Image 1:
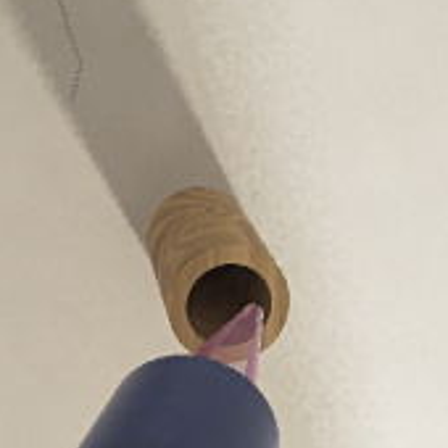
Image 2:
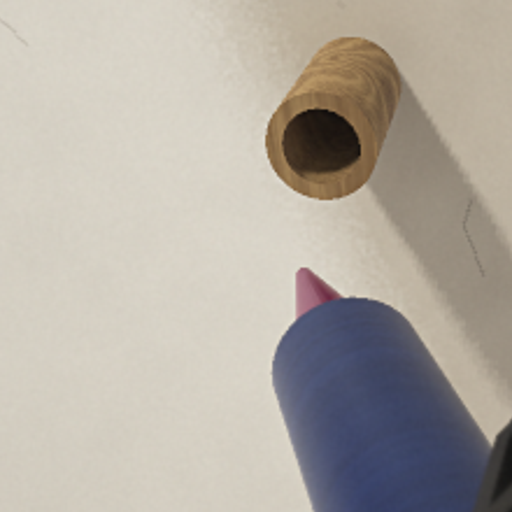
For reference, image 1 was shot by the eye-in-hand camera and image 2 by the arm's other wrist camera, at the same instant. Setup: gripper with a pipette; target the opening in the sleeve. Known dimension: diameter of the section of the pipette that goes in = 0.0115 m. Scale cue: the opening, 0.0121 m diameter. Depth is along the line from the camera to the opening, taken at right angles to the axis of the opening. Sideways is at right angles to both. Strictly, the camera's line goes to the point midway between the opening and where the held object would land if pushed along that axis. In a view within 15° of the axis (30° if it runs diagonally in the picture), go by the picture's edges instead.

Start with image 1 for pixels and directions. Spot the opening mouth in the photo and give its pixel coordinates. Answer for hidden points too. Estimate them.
(228, 305)

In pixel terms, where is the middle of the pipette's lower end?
(253, 313)

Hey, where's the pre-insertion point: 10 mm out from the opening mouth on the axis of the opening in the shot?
(239, 329)

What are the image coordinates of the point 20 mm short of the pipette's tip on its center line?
(216, 385)

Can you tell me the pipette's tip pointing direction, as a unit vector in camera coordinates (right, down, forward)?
[0.30, -0.50, 0.81]

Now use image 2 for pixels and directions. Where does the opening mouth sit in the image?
(321, 147)

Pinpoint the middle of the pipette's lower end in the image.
(304, 275)

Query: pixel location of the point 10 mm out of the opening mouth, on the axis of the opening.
(309, 169)

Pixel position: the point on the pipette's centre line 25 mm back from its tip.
(338, 346)

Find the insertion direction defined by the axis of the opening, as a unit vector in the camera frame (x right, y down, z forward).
[0.01, -0.50, 0.87]

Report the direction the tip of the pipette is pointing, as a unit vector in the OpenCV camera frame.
[-0.33, -0.40, 0.85]

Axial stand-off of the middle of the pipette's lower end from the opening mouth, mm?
28.7 mm

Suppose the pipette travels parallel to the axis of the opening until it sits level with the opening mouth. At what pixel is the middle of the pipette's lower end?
(337, 198)

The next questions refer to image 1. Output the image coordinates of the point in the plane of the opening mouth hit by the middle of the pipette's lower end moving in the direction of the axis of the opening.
(219, 247)

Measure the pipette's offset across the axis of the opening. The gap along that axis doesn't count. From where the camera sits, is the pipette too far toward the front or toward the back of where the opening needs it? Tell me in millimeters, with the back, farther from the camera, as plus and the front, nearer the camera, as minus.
-8.2 mm

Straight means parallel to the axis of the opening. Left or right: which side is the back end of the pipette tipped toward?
Left

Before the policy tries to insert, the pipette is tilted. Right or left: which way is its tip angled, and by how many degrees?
Right, 20 degrees
